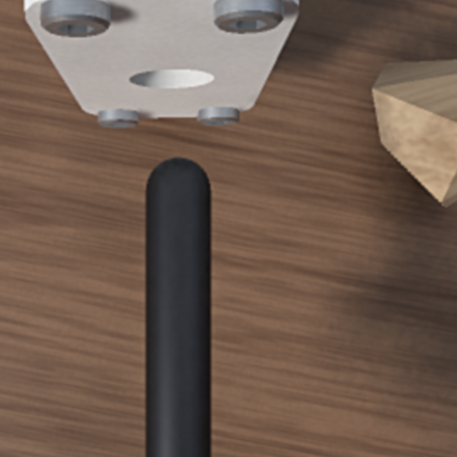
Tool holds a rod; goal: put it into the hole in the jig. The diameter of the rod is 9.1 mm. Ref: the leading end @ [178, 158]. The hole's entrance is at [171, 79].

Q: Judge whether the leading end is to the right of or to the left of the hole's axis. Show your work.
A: Leading end at [178, 158], hole at [171, 79]
Gap along the axis ≈ 10.8 mm
Pushed straight in, it lands at [176, 79]
Its miss has a component of 5.2 px right
Scale that way ≈ 7.27 px/mm
Offset = 5.2 / 7.27 = 0.7 mm
Answer: Right

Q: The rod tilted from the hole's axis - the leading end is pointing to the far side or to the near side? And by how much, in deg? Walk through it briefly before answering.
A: Leading end at [178, 158]
30 mm back along its center line: [178, 375]
If it were straight, that would be at [183, 373]
The difference has a component of 2.4 px to the near side
At about 1.01 px/mm, that's 2.4 / 1.01 = 2.4 mm
Its rear end leans asin(2.4 / 30) = 5° that way, so its leading end points to the far side
Answer: 5° to the far side

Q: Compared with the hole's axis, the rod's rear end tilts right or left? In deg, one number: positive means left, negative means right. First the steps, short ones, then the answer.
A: Leading end at [178, 158]
30 mm back along its center line: [178, 375]
If it were straight, that would be at [183, 373]
The difference has a component of 4.7 px left
At about 7.18 px/mm, that's 4.7 / 7.18 = 0.7 mm
Its rear end leans asin(0.7 / 30) = 1° that way, so its leading end points right
Answer: +1
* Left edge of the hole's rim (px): [129, 80]
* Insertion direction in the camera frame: [-0.02, -1.00, -0.06]
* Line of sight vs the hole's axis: 78°
